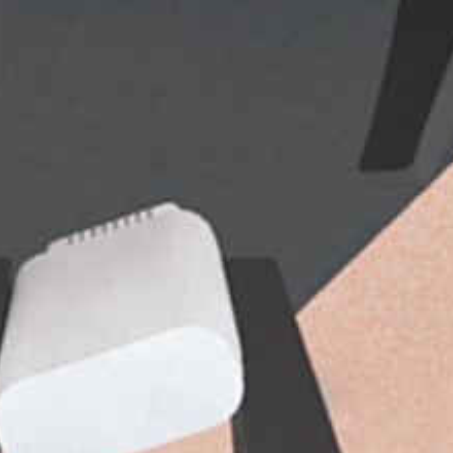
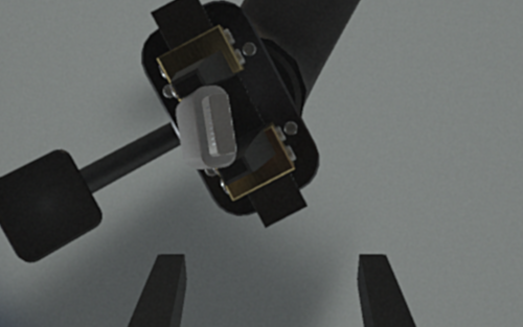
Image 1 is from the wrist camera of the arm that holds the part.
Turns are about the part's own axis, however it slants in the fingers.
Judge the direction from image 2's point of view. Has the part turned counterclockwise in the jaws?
no

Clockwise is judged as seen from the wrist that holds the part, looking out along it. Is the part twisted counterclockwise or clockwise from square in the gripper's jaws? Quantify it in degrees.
20° counterclockwise

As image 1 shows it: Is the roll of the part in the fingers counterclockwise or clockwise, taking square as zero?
counterclockwise
